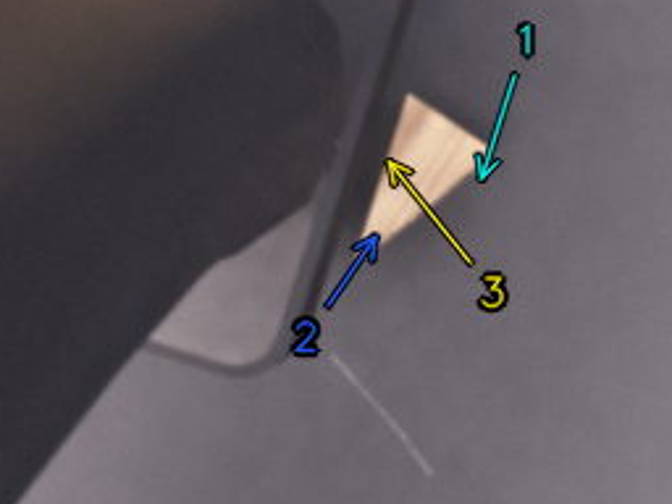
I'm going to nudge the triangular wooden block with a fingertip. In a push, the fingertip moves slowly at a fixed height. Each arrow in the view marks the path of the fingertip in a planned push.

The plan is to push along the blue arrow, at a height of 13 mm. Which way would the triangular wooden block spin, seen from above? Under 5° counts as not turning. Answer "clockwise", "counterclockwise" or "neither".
neither
